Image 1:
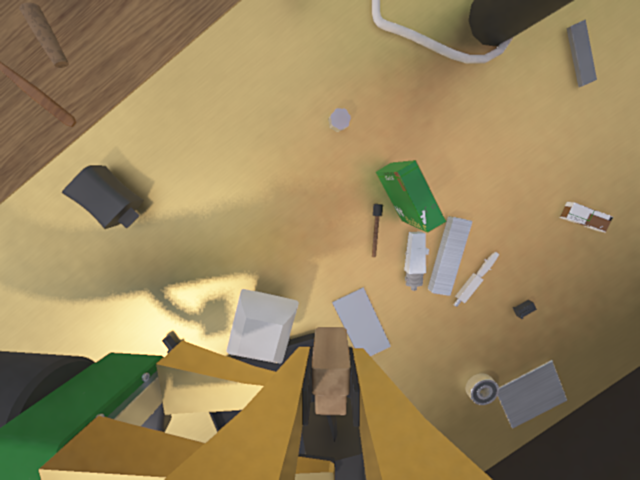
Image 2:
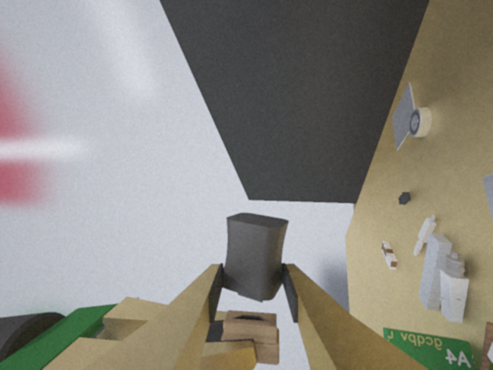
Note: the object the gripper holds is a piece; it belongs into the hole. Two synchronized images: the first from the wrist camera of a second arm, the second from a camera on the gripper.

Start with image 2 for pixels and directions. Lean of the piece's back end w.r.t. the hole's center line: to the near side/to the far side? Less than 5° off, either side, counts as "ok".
ok

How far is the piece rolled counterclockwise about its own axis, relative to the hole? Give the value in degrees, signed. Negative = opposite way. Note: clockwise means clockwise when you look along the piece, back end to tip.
-15

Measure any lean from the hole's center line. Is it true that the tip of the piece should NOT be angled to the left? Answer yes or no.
yes

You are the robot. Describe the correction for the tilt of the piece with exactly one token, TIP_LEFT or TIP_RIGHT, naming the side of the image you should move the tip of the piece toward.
TIP_RIGHT
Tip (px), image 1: (331, 411)
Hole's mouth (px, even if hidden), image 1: (330, 389)
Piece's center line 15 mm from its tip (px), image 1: (332, 433)
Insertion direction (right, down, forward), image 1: [0.00, -0.98, -0.21]
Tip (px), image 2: (250, 298)
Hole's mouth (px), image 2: (250, 317)
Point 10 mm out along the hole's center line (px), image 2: (250, 302)
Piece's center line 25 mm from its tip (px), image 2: (254, 260)
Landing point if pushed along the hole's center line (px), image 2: (250, 317)
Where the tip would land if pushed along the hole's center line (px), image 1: (331, 389)
